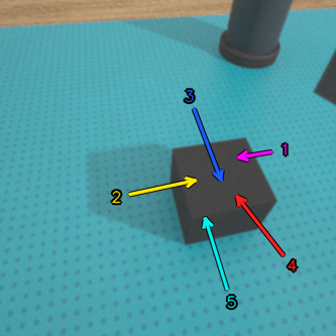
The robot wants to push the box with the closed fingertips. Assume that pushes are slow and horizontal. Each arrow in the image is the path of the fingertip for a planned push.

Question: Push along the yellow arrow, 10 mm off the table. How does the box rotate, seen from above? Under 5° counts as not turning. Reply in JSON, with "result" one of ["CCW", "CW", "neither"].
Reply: {"result": "CW"}
